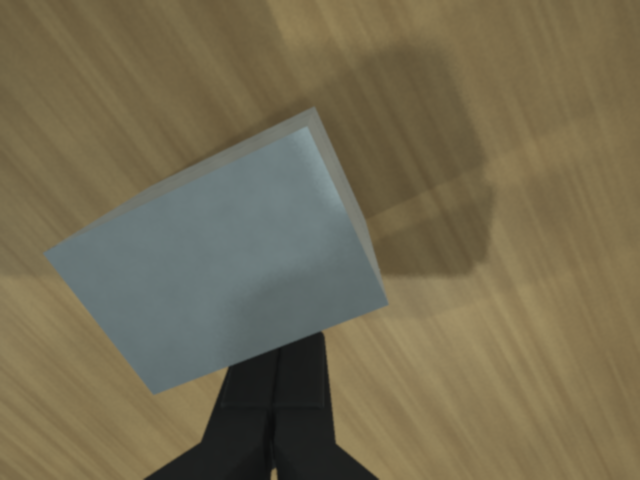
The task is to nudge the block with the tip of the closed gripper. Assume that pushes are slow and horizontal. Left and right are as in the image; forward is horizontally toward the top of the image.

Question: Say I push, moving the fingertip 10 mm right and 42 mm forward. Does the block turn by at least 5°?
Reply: Yes.

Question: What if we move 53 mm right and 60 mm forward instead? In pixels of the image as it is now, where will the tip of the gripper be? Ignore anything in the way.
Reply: (559, 100)

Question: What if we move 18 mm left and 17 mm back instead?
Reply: (217, 414)
